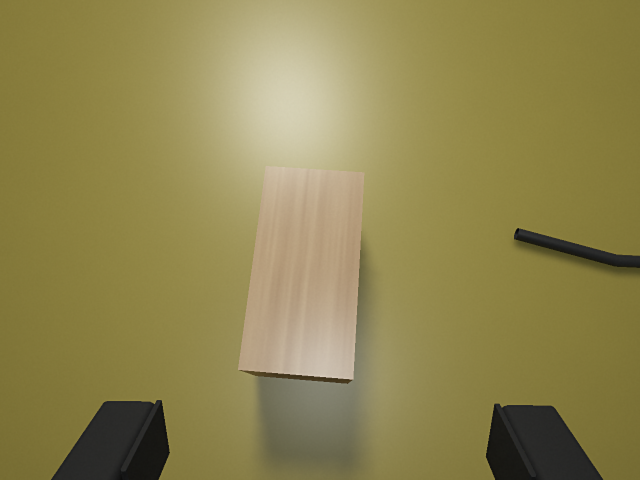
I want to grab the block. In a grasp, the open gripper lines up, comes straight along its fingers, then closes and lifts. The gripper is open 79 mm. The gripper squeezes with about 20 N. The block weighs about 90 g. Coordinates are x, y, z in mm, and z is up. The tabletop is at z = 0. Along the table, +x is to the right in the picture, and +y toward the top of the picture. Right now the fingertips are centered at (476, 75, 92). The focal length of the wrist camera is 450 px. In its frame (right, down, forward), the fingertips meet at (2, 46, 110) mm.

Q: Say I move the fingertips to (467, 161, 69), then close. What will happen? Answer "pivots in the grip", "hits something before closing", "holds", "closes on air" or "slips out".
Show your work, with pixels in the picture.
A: Open fingertips: (189, 162) and (410, 162)
Their height above the table: 69 mm
Way in: clear.
Between the pads: nothing. They close 26 mm short of it.
Answer: closes on air

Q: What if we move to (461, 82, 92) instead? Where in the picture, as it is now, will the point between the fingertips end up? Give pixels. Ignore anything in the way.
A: (264, 398)

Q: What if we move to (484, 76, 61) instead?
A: (351, 416)

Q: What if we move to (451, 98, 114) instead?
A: (207, 315)

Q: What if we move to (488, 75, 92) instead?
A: (374, 425)

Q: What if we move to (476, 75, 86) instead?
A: (326, 427)

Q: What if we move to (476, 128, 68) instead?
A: (326, 250)

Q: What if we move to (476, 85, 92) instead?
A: (326, 382)

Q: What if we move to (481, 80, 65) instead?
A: (342, 406)
